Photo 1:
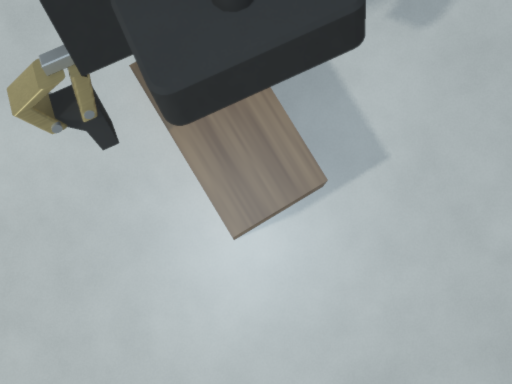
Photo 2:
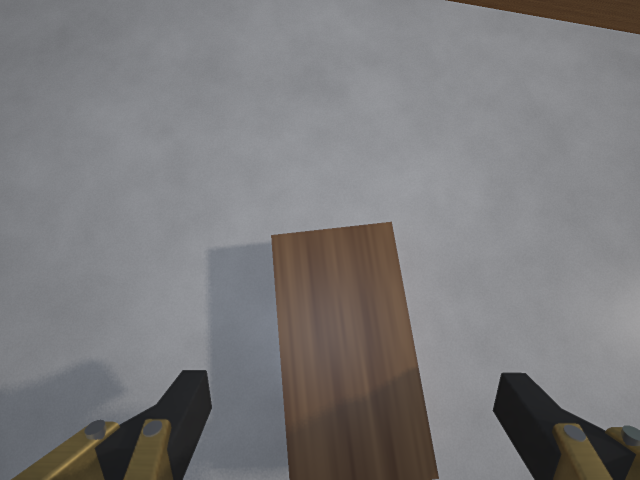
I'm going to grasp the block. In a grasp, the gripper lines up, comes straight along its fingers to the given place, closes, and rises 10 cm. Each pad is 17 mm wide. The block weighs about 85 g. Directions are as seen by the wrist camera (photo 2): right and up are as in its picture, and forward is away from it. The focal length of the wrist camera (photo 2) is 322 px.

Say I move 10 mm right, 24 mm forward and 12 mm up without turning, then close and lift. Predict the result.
It's held firmly, and lifts cleanly.

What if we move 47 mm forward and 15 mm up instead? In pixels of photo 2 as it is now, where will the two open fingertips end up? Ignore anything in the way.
[242, 315] and [443, 316]

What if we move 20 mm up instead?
[209, 332] and [496, 334]
